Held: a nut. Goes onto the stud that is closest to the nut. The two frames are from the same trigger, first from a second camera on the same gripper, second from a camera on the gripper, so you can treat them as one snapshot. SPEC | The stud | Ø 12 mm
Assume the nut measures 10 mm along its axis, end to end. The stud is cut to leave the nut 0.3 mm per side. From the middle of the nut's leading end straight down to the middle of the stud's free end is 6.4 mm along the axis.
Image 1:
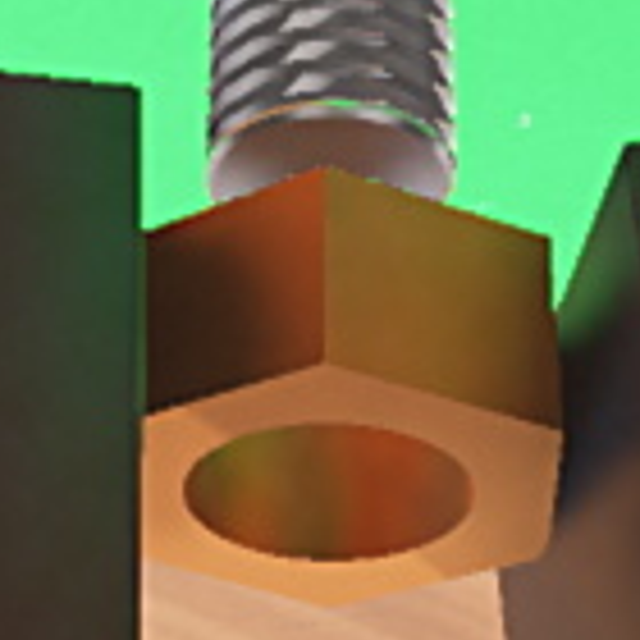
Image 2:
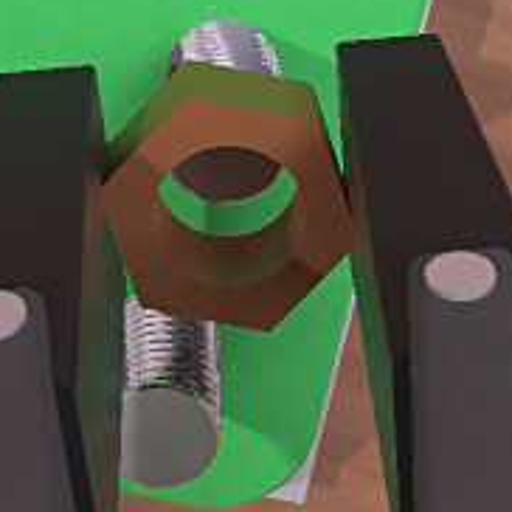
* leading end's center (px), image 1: [327, 301]
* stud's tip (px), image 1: [328, 185]
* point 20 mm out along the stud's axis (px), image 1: [326, 560]
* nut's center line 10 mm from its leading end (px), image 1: [327, 491]
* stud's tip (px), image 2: [226, 147]
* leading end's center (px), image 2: [227, 170]
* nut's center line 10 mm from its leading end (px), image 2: [228, 216]
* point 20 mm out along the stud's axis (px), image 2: [230, 237]
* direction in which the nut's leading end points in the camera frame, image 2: [0.02, -0.28, 0.96]
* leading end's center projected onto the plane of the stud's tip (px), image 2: [225, 144]
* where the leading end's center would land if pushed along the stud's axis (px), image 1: [327, 188]

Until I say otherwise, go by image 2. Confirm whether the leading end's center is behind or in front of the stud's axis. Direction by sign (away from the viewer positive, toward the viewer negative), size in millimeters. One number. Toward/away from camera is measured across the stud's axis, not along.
0

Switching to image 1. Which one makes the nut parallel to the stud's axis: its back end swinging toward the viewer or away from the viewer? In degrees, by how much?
0°
